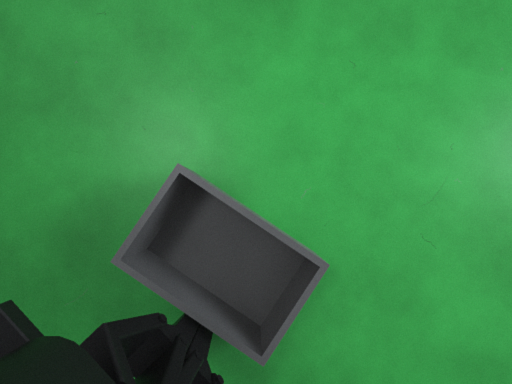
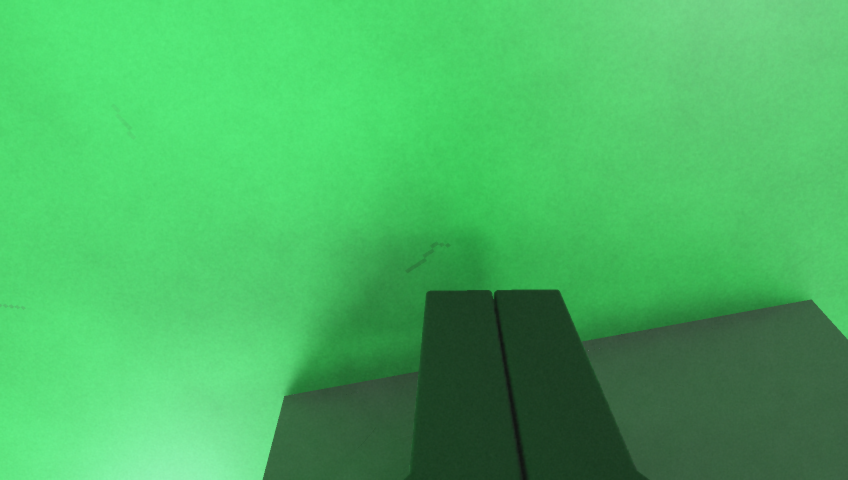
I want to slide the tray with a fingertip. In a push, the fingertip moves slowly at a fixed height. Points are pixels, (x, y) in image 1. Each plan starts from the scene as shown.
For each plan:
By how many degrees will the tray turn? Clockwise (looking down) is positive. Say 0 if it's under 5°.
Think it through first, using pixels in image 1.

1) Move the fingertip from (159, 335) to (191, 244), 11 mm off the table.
Center of mass: (225, 255)
Looking along the push, its line passes 24 mm left of the center of mass.
Pushing on the left turns it clockwise.
Answer: 24

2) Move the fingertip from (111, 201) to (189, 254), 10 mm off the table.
Center of mass: (225, 255)
Looking along the push, its line passes 14 mm right of the center of mass.
Pushing on the right turns it counterclockwise.
Answer: -8

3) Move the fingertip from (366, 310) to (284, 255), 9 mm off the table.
Center of mass: (225, 255)
Looking along the push, its line passes 21 mm right of the center of mass.
Pushing on the right turns it counterclockwise.
Answer: -10

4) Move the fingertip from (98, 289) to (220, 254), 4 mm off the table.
Center of mass: (225, 255)
The line of the push goes through the center of mass.
The fingertip meets that side 40° from head-on, so it slides along it, and the force ends up left of the center of mass.
That turns it clockwise.
Answer: 13
